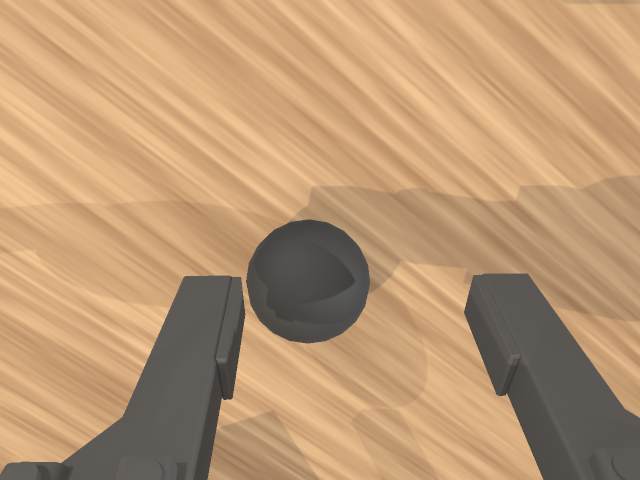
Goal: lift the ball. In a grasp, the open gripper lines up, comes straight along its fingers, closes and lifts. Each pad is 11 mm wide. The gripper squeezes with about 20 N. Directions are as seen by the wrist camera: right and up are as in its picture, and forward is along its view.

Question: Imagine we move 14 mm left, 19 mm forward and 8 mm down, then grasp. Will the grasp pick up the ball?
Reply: No

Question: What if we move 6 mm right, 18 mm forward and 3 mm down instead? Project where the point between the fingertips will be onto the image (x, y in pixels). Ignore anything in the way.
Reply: [375, 297]

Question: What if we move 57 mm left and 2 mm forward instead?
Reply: [89, 293]

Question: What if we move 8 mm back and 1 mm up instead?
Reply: [359, 294]
